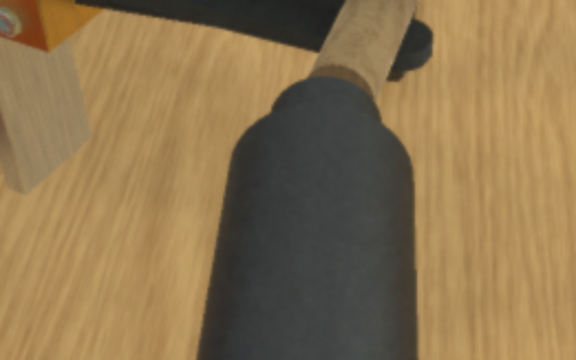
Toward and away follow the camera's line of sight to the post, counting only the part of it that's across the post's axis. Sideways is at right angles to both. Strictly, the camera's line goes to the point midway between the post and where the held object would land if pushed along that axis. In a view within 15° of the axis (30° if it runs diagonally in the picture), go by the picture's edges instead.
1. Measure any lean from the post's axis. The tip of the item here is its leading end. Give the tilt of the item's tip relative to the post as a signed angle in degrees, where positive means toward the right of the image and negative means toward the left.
-12°

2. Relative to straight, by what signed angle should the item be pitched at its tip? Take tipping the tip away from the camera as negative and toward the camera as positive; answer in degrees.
+6°

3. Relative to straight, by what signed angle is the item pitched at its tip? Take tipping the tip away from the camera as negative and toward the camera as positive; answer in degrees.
-6°

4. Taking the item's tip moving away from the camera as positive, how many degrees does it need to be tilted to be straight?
-6°
